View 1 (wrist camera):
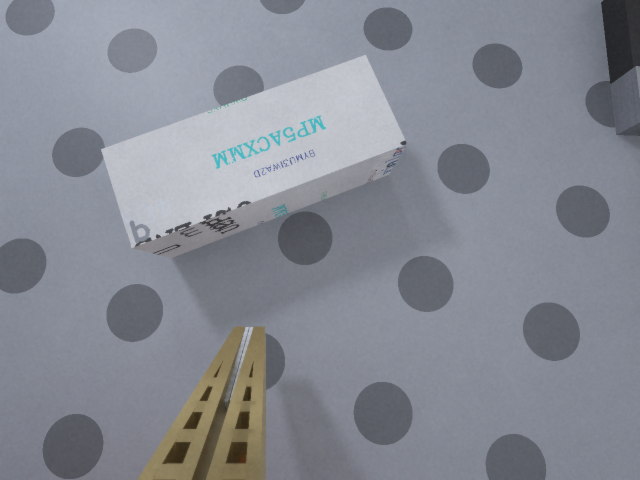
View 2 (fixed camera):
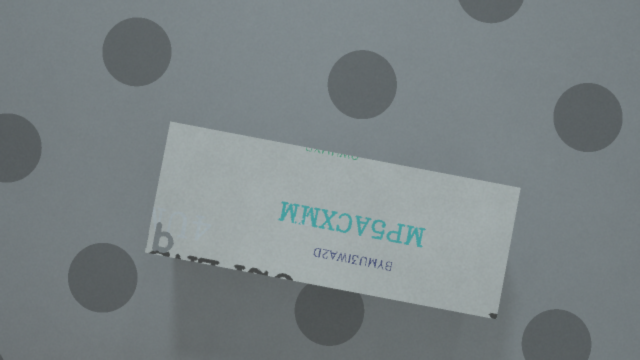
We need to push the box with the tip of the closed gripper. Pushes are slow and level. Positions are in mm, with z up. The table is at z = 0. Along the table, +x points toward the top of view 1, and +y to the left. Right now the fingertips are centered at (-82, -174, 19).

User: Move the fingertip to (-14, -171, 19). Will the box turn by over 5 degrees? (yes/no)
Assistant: yes
